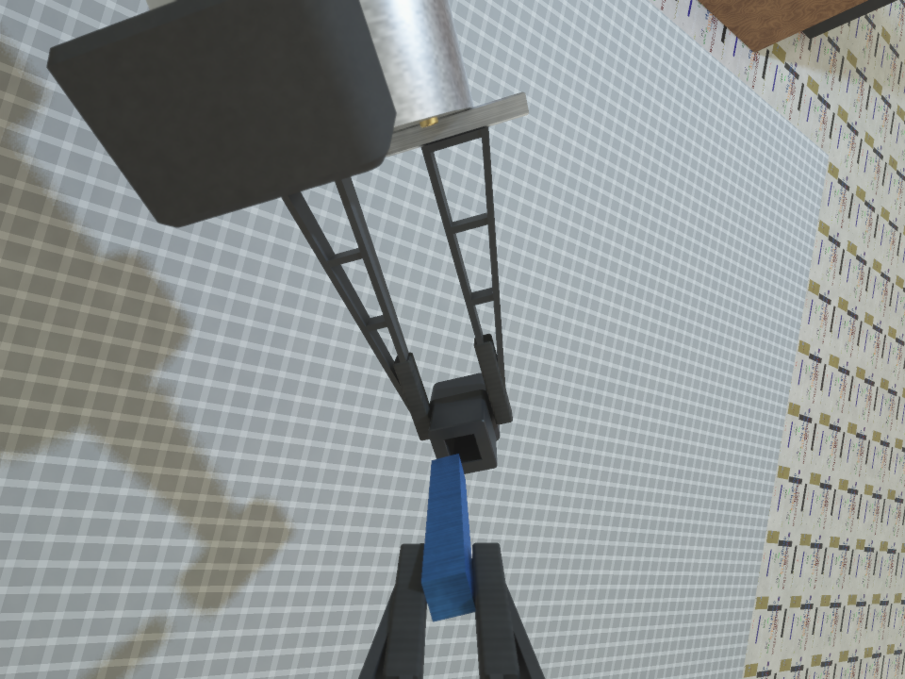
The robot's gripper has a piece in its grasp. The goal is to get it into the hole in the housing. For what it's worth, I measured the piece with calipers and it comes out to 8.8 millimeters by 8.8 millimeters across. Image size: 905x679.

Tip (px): [448, 469]
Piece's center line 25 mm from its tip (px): [448, 509]
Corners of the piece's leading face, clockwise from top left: [431, 460], [458, 453], [465, 479], [438, 486]
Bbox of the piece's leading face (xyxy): [431, 453, 465, 486]
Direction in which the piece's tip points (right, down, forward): [-0.01, -0.15, 0.99]
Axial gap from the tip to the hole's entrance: 10.3 mm
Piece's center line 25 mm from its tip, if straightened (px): [442, 526]
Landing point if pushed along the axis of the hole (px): [450, 451]
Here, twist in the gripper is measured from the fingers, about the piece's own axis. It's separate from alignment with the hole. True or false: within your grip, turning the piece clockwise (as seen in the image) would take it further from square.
False
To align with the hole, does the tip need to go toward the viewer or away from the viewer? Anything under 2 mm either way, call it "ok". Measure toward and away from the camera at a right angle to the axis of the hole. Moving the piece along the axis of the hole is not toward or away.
ok
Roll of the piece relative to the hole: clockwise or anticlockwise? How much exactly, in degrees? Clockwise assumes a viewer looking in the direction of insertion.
1 degree clockwise
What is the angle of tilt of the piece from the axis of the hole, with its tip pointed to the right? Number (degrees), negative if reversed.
-3
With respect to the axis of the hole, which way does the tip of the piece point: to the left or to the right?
Left
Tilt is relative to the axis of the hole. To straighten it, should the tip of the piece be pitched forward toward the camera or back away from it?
The tip should be pitched forward toward the camera.
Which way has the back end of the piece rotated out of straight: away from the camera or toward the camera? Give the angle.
Toward the camera, 12°
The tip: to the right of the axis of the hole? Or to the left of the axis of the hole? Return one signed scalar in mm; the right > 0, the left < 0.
-4.0
